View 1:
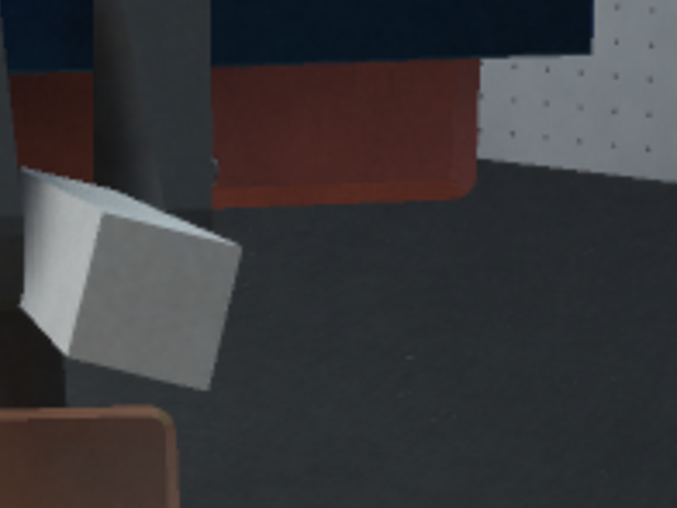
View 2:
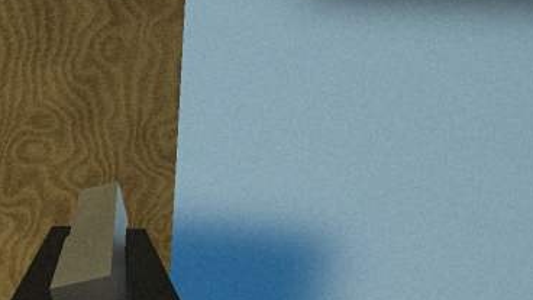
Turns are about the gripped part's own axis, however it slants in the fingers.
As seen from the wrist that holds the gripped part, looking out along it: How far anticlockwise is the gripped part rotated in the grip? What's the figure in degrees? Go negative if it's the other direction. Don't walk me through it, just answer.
16

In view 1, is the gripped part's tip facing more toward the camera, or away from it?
Toward

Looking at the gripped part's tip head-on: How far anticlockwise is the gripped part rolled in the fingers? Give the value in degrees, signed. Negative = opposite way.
-16
